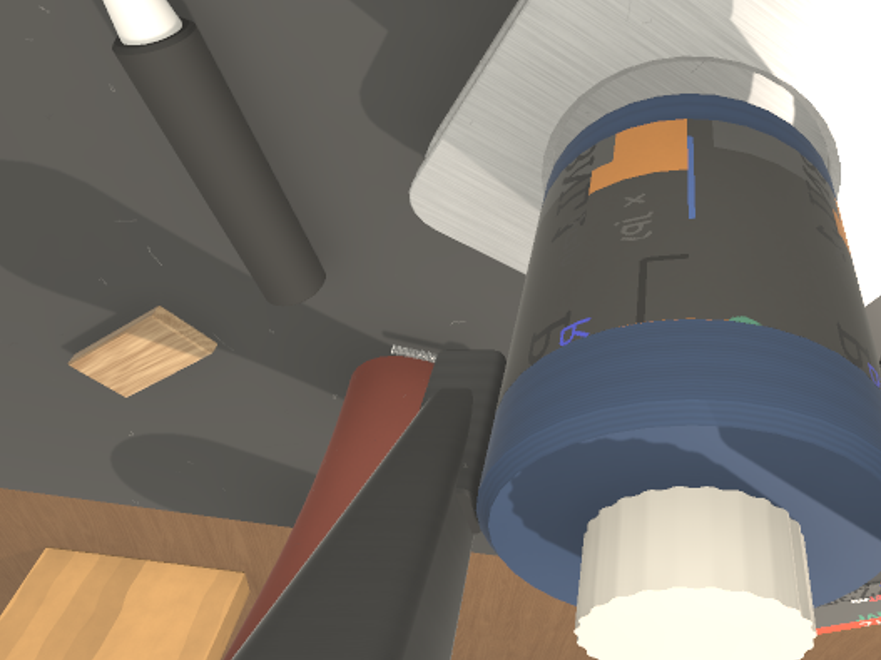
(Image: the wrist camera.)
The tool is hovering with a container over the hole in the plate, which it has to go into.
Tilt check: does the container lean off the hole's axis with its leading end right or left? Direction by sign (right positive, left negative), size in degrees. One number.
0
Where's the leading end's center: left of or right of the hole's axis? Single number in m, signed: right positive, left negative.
-0.0004
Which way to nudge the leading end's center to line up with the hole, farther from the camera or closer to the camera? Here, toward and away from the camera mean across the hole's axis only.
farther
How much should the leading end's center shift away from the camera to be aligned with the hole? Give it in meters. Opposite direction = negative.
0.0015
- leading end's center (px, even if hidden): (688, 213)
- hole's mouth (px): (690, 190)
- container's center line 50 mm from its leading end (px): (691, 418)
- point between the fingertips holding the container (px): (691, 372)
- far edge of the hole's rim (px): (690, 288)
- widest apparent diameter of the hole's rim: 279 px
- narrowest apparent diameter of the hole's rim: 221 px
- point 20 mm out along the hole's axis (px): (690, 253)
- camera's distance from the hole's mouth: 16.1 cm
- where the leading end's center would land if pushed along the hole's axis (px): (688, 185)
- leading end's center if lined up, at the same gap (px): (690, 218)
